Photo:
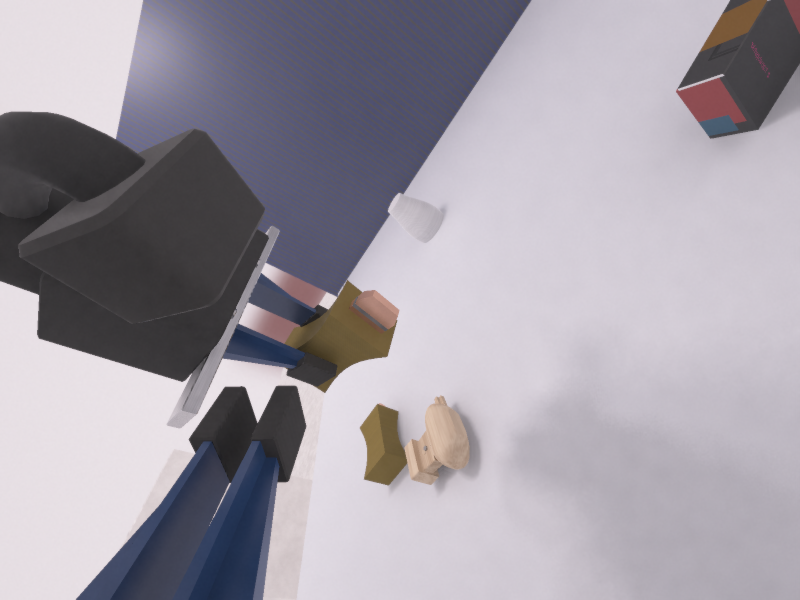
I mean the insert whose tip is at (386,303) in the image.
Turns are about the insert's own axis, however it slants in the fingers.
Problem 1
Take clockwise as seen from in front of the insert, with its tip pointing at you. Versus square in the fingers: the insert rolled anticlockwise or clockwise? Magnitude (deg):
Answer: 12 degrees clockwise
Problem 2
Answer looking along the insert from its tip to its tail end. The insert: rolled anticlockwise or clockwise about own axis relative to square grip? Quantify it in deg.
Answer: 12 degrees clockwise
